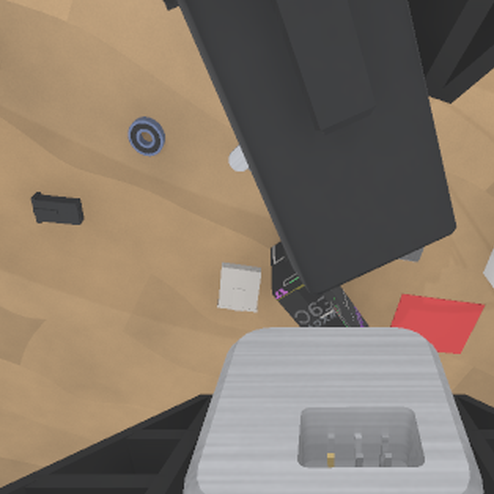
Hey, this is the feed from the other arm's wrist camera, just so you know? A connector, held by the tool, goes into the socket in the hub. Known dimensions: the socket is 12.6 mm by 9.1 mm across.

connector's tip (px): (369, 251)
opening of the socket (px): (359, 434)
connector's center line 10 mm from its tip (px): (325, 119)
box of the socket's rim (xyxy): [296, 406, 427, 467]
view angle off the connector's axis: 70.7°
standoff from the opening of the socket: 19.9 mm
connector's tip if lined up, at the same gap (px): (367, 252)
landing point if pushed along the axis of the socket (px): (360, 433)
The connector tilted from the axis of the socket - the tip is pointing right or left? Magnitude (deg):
right, 20.3°
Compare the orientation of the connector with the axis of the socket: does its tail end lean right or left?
left
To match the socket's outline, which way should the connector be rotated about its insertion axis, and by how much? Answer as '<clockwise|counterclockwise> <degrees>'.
clockwise 15.5
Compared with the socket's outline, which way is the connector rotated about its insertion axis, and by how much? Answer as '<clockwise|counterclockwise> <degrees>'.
counterclockwise 15.5
